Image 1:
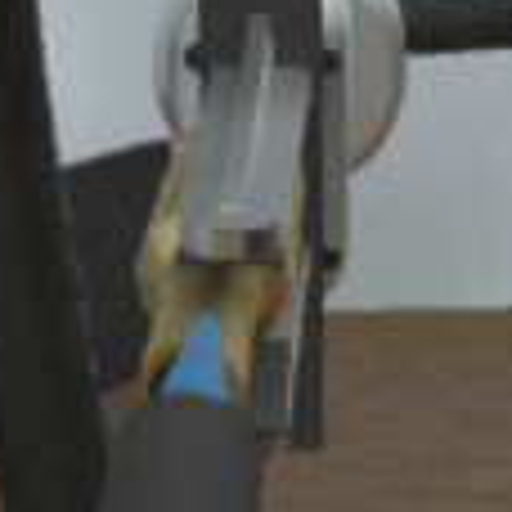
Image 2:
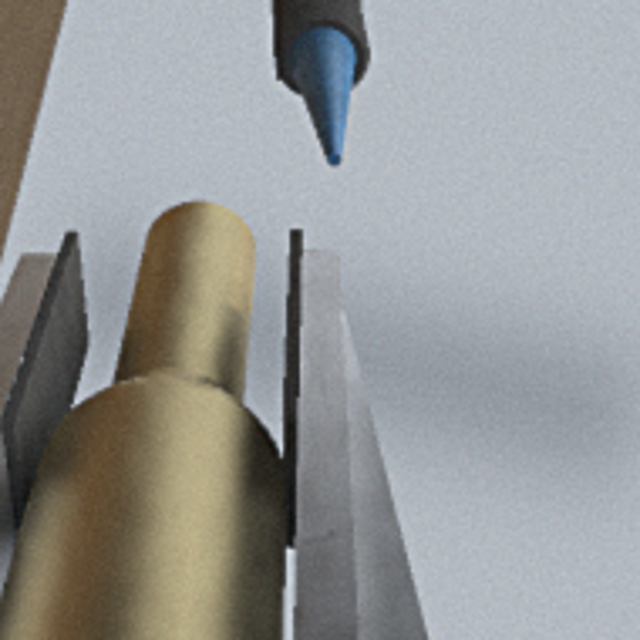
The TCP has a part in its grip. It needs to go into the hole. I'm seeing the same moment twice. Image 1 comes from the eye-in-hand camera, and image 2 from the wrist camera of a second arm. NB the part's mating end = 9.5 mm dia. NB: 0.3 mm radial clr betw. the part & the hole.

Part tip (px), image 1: (205, 319)
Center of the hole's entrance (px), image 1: (189, 393)
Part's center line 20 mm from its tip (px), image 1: (195, 394)
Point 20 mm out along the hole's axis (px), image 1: (175, 460)
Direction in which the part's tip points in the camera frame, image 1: [-0.04, -0.50, 0.87]
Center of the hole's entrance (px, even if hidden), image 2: (200, 251)
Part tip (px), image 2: (334, 160)
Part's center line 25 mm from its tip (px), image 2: (325, 82)
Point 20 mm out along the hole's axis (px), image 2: (211, 177)
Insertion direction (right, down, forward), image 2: [0.01, 0.47, -0.89]
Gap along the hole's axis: 17 mm
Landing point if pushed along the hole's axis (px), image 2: (335, 222)
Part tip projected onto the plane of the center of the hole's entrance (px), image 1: (216, 269)
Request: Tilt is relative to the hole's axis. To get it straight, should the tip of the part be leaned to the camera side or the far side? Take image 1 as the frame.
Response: Lean it 2.1° to the far side.
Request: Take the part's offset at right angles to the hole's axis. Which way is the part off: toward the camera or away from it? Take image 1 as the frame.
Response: Toward the camera, 16 mm.
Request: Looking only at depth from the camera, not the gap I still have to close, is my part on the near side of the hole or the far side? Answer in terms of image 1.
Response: It's on the near side.
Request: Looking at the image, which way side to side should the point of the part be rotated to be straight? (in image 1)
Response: Right
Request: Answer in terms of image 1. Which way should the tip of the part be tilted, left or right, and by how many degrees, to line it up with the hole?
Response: Right, 1.8 degrees
